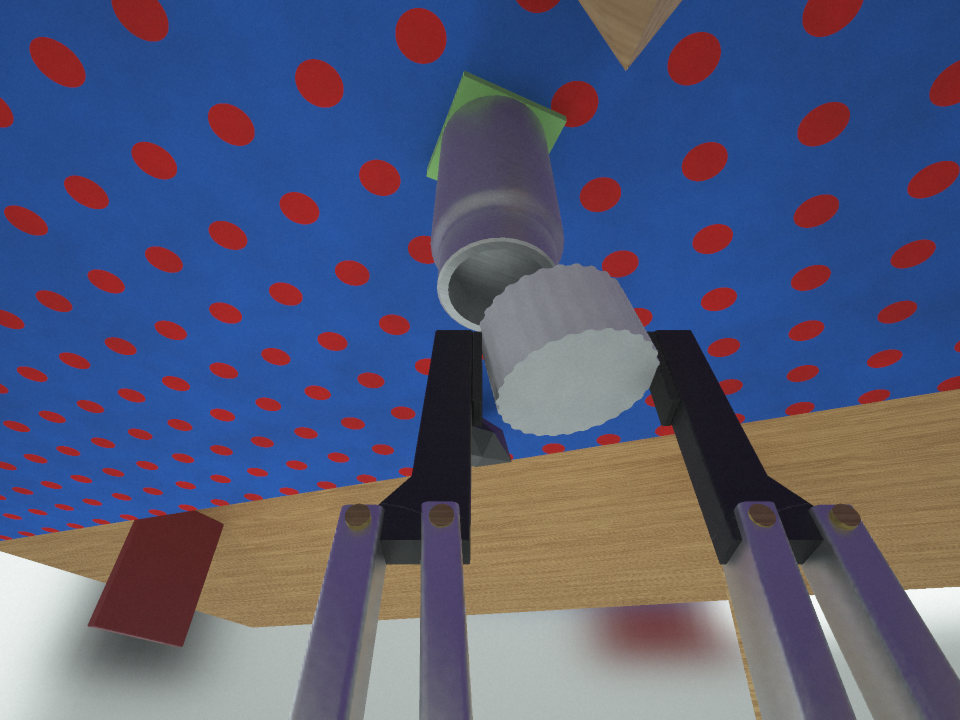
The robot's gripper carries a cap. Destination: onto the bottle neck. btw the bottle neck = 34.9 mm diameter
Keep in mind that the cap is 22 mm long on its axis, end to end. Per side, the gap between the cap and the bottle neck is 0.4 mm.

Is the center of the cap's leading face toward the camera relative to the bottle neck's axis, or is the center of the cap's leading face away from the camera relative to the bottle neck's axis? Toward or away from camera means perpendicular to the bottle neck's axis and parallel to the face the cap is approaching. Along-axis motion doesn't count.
away
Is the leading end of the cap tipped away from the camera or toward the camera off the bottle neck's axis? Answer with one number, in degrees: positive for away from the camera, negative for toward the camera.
-3
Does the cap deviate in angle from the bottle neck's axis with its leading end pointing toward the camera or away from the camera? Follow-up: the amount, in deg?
3° toward
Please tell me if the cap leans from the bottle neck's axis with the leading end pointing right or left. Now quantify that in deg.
11° left
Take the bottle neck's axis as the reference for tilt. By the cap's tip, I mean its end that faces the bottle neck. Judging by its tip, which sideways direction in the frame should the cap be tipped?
Right
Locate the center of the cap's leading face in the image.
(552, 324)
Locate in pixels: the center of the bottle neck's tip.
(498, 291)
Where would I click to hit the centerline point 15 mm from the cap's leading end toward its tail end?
(569, 365)
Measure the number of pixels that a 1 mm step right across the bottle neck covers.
3.6
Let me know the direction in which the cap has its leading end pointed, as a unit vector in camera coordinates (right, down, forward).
[-0.19, -0.74, 0.65]
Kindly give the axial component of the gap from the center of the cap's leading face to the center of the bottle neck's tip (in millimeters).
11.3
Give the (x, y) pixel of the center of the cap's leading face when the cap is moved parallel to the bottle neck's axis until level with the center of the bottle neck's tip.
(548, 296)
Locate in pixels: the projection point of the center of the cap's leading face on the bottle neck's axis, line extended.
(499, 318)
